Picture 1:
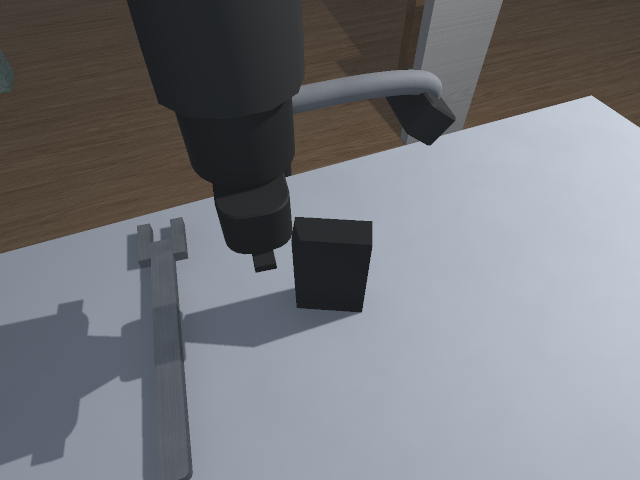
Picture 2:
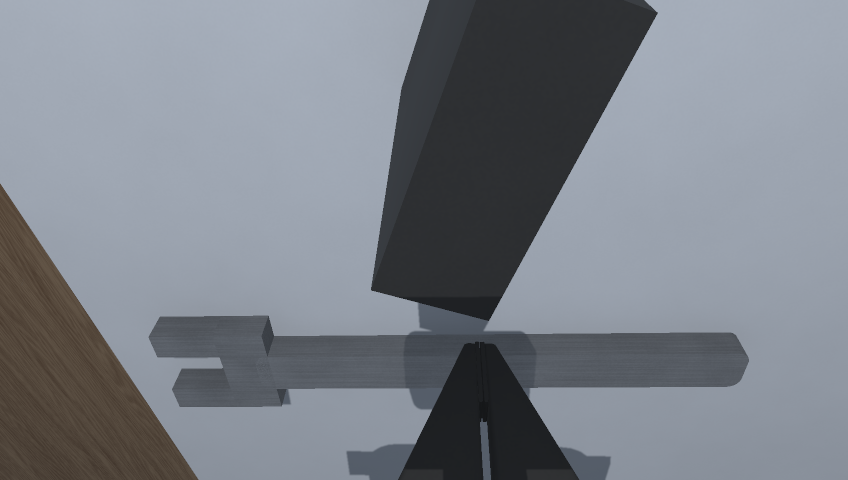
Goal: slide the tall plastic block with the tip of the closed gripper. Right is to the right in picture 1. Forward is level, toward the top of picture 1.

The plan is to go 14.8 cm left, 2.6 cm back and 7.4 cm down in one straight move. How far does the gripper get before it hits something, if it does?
All the way
